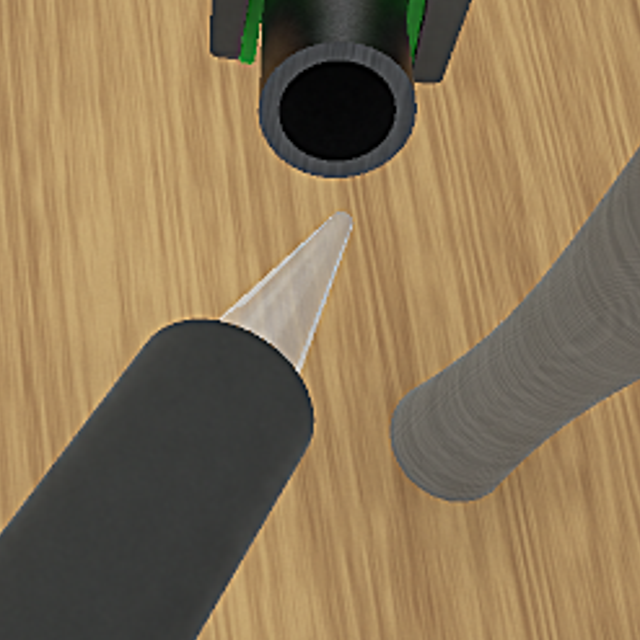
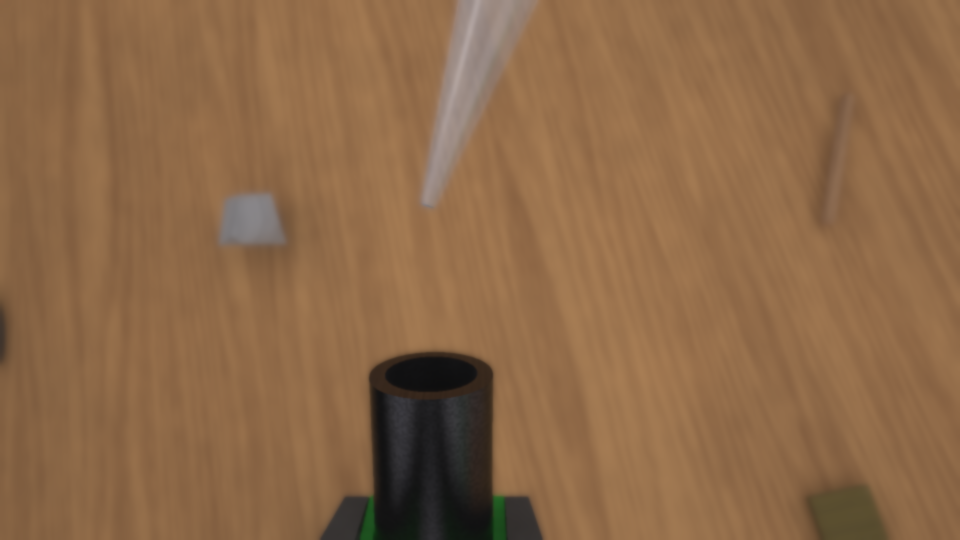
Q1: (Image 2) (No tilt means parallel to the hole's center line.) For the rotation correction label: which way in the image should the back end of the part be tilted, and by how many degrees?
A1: Left, 19°
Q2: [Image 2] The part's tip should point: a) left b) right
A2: b
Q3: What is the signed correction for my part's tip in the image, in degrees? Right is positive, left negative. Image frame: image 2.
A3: 19°
